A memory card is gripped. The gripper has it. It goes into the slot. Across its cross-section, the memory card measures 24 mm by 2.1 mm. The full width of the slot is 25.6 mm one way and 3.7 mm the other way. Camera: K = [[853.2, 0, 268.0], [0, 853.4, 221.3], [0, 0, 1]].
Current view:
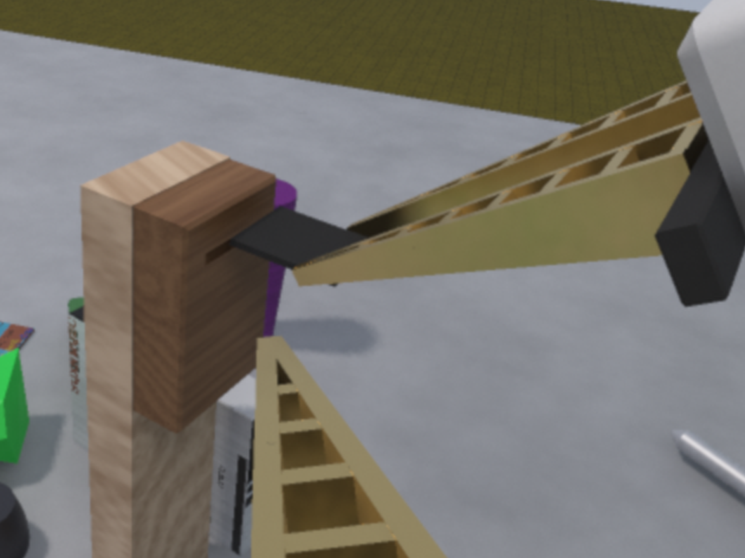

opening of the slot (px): [234, 241]
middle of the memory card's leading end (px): [255, 224]
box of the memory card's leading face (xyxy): [229, 205, 279, 245]
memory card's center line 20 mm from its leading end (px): [318, 248]
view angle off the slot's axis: 60.7 deg
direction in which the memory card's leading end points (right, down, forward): [-0.83, -0.31, 0.46]
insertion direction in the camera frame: [-0.83, -0.31, 0.46]
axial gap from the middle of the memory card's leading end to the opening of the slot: 2 mm
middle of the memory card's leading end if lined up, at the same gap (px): [241, 244]
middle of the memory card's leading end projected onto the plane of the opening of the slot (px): [248, 222]

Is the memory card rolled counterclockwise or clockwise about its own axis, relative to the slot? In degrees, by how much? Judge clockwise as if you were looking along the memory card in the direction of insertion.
counterclockwise, 1.4 deg

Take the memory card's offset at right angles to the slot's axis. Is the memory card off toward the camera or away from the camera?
away from the camera
